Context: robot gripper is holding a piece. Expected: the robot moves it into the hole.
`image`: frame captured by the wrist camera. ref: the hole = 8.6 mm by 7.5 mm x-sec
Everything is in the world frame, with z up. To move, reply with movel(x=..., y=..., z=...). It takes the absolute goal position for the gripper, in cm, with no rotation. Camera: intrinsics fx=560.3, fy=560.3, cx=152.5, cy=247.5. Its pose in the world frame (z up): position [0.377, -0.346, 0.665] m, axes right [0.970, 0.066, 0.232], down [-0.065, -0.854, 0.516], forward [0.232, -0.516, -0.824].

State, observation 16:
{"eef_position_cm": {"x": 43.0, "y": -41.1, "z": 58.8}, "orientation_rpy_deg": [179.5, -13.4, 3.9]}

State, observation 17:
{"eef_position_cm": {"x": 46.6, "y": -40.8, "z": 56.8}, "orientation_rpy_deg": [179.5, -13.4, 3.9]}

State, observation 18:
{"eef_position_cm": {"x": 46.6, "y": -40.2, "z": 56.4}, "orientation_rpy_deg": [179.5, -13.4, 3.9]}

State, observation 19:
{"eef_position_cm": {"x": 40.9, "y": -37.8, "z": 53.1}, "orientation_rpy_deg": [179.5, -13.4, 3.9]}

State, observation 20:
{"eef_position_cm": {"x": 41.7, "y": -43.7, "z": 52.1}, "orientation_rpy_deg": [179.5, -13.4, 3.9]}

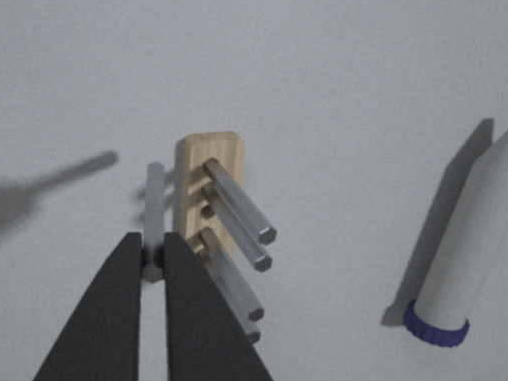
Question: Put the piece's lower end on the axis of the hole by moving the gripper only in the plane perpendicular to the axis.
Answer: movel(x=44.9, y=-46.8, z=52.1)
